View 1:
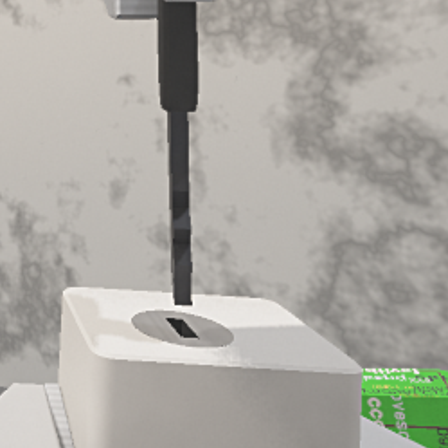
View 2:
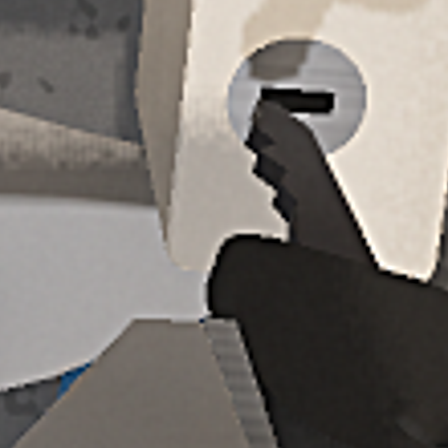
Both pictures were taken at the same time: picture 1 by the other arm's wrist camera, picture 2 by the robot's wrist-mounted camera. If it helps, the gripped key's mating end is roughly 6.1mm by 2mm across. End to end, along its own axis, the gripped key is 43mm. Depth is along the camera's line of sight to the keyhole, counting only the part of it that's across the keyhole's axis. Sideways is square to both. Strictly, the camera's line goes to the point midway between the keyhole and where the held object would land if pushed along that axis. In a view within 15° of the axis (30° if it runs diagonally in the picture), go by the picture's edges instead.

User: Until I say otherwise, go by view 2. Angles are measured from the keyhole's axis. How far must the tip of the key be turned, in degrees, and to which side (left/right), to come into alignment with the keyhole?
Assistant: 3 degrees, right
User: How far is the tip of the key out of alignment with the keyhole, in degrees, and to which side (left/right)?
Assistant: 3 degrees, left
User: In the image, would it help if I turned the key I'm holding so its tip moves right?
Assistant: Yes
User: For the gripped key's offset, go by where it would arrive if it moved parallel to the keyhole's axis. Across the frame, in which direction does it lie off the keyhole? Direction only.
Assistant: left
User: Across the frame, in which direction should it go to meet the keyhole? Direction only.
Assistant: right
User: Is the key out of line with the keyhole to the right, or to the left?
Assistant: left
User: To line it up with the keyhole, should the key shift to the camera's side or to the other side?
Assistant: the other side
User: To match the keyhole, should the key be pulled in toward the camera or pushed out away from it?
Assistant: Pushed out
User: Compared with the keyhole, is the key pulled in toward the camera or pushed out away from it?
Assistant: Pulled in
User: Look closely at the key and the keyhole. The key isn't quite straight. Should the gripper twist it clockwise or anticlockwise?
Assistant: anticlockwise
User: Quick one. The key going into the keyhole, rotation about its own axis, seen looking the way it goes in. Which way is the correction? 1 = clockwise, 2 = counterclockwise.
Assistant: 2
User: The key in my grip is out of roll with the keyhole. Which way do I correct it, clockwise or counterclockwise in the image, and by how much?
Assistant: Counterclockwise, by 13°.
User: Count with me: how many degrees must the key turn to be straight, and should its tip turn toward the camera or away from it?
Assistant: 3 degrees, toward the camera.
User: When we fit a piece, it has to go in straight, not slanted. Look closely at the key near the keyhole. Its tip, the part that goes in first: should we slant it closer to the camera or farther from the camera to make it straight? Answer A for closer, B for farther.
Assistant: A
